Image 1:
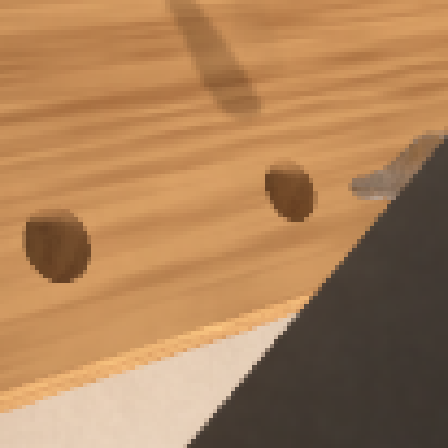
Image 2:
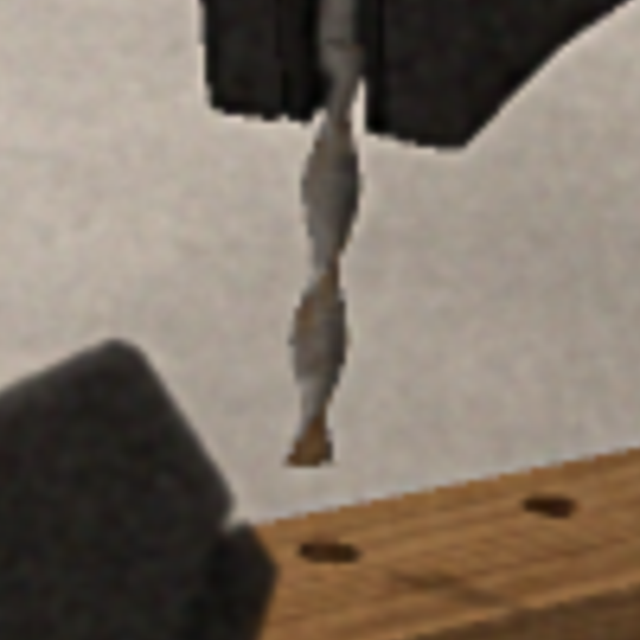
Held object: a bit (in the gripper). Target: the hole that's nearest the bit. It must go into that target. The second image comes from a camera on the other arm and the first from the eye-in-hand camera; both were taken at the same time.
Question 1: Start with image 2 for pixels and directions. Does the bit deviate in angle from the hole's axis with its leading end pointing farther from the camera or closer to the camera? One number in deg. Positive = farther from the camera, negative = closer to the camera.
-2
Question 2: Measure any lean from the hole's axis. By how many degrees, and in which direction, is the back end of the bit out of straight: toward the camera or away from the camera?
2°, away from the camera
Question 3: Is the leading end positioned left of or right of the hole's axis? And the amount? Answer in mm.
1.9 mm left
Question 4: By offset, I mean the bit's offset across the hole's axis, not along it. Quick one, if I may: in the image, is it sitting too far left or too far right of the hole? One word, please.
left
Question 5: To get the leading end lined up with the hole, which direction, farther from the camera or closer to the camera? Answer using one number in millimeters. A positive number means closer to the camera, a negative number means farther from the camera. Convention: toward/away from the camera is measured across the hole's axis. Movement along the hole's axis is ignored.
1.1
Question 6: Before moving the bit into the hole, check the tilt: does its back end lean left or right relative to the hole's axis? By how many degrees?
3° right
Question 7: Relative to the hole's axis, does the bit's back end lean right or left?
Right
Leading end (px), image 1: [370, 187]
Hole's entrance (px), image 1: [290, 190]
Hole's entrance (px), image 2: [330, 552]
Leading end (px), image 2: [308, 462]
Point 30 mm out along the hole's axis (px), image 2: [345, 163]
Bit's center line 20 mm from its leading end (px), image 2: [329, 200]
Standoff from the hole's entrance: 6.8 mm
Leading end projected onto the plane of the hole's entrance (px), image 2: [305, 546]
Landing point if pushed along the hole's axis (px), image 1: [305, 213]
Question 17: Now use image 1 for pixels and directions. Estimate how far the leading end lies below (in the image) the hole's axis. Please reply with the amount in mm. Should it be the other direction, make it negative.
2.1
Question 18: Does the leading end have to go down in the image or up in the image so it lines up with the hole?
Up
